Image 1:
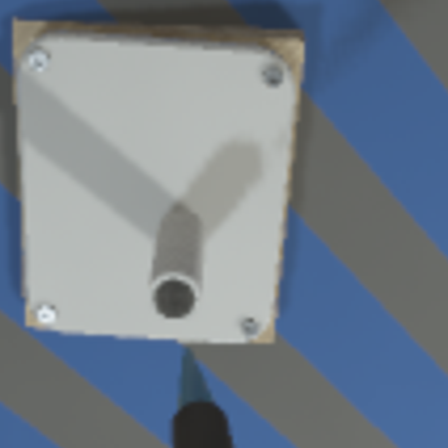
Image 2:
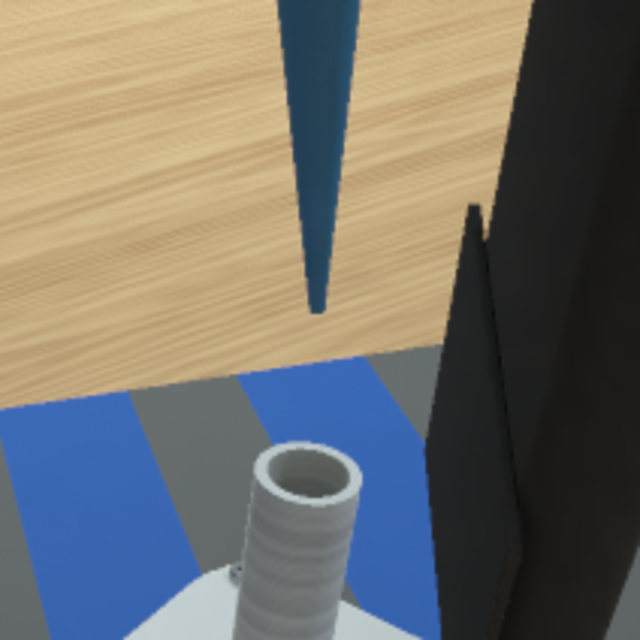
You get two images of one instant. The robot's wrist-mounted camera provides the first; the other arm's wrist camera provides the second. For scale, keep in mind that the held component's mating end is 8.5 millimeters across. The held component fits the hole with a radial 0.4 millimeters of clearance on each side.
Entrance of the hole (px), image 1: (174, 299)
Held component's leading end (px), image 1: (187, 350)
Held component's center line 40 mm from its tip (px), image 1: (200, 432)
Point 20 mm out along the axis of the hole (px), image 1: (169, 339)
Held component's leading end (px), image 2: (317, 310)
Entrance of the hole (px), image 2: (308, 472)
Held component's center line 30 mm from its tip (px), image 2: (318, 40)
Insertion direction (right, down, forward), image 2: [-0.09, 0.79, 0.60]
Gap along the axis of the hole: 17.7 mm
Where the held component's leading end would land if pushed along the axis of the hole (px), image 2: (296, 447)
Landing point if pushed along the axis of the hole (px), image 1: (190, 314)

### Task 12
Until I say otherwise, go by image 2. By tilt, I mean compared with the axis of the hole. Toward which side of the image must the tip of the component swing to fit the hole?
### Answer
Left

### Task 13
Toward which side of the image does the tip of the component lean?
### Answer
Right

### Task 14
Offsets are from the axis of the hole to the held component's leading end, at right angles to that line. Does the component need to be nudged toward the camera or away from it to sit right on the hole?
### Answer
Toward it

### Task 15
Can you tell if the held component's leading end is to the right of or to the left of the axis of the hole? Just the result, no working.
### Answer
Left

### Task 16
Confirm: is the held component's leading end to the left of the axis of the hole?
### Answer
Yes

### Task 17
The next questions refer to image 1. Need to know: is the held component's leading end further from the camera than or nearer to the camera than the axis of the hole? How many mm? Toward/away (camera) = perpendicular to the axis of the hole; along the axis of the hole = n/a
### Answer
Further, 3.2 mm

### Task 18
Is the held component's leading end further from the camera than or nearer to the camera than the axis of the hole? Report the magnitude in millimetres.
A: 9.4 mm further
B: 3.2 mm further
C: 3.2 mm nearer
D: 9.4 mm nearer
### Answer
B

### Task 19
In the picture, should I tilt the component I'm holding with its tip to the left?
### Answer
No

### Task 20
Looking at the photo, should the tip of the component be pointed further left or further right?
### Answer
It should be pointed further right.
